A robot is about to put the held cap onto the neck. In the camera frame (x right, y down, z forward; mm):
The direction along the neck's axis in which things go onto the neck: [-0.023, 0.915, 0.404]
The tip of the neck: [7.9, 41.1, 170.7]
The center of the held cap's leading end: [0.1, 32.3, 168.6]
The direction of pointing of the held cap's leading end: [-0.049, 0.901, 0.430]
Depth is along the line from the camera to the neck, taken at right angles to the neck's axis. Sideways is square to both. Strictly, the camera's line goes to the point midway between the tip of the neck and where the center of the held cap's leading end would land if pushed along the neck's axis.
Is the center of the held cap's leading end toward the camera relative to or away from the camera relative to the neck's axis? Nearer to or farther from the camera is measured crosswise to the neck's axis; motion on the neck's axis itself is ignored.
away

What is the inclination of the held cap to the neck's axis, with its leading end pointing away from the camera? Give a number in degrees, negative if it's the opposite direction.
2

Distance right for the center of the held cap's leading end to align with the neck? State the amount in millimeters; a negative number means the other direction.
8.1

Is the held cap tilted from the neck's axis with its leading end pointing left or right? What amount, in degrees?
left, 2°
